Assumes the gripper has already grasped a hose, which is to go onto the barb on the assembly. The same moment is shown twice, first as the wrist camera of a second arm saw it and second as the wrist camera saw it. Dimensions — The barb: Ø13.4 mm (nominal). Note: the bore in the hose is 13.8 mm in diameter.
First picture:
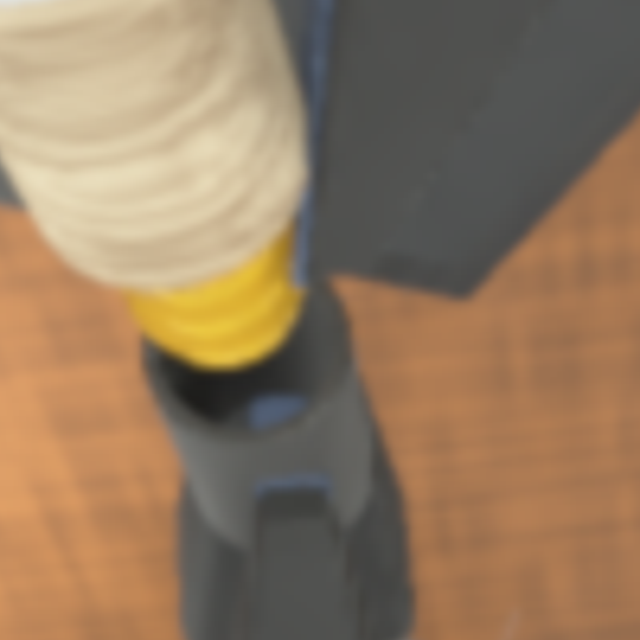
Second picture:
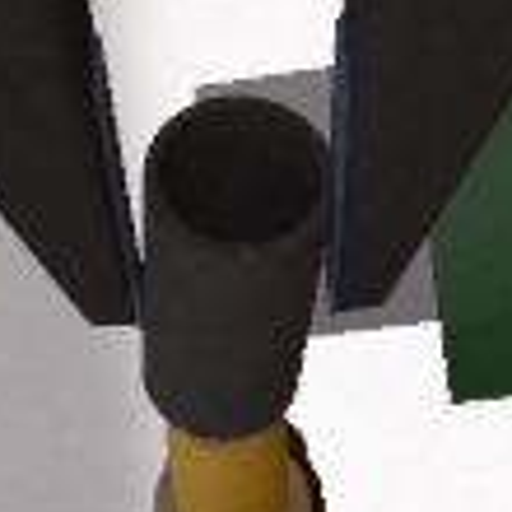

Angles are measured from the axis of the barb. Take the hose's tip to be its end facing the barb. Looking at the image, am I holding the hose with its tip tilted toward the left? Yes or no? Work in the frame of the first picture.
No

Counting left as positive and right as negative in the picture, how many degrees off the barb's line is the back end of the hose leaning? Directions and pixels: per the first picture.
2°

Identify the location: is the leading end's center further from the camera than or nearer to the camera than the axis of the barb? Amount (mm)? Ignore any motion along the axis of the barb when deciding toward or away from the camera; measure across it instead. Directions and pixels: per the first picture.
0.0 mm

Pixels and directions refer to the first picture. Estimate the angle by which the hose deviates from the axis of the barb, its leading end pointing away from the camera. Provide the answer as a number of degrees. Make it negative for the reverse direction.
-6

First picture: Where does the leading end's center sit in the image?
x=245, y=342

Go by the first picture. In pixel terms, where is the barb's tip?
x=227, y=298

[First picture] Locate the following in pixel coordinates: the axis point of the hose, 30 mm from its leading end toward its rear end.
x=277, y=453

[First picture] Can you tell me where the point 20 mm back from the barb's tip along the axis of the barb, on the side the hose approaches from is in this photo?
x=271, y=401

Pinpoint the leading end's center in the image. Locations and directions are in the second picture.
x=221, y=370

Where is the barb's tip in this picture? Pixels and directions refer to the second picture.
x=224, y=409

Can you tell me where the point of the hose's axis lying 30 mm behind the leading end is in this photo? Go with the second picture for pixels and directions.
x=237, y=209

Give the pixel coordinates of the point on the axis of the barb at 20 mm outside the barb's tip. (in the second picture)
x=215, y=305

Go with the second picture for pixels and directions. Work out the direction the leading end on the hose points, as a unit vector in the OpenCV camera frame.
[-0.06, 0.43, 0.90]

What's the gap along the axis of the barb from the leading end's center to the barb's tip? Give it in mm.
8.1 mm

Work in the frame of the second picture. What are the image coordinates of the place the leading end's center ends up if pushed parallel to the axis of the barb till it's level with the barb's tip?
x=224, y=410

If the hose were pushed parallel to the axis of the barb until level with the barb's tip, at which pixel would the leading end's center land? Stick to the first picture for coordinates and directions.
x=226, y=298
